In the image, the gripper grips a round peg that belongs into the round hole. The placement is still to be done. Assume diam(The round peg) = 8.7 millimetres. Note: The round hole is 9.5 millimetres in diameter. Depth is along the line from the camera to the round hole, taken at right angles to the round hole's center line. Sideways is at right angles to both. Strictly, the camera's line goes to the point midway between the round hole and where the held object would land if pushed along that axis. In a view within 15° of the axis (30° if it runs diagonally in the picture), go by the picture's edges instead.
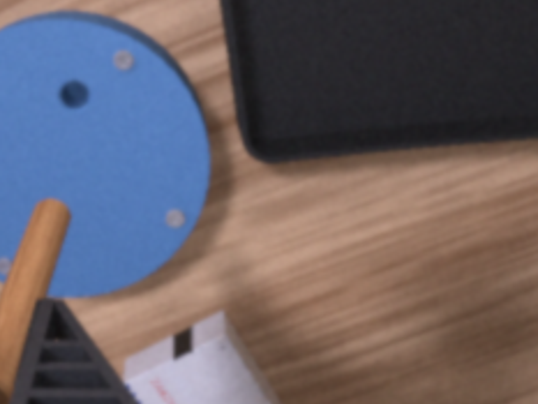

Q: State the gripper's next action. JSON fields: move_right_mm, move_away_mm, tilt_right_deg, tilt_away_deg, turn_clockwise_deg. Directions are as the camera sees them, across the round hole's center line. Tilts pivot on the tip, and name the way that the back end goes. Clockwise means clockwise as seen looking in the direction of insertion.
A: {"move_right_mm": -8.4, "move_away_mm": -2.9, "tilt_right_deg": -2, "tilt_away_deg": -11, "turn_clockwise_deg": 0}
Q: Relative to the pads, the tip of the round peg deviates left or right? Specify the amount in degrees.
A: Right, 7°
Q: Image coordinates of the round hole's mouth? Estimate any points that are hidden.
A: (74, 96)
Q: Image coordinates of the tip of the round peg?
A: (52, 213)
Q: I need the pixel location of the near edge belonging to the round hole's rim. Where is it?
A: (80, 84)
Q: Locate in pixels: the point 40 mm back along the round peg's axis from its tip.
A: (12, 327)
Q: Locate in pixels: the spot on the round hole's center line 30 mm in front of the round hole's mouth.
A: (62, 118)
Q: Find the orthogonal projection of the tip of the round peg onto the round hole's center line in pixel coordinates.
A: (24, 187)
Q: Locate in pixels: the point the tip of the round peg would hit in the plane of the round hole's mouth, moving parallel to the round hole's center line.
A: (93, 114)
